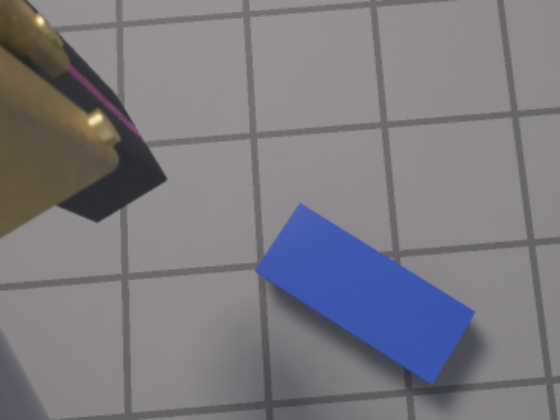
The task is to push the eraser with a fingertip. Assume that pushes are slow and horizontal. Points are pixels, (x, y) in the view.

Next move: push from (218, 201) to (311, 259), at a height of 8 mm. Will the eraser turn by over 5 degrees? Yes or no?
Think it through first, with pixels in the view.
In the view, it goes mostly right.
The center of mass is at (364, 293).
The push's line passes through the center of mass.
Pushing right, through the center of mass, slides it with almost no turn.
Answer: No
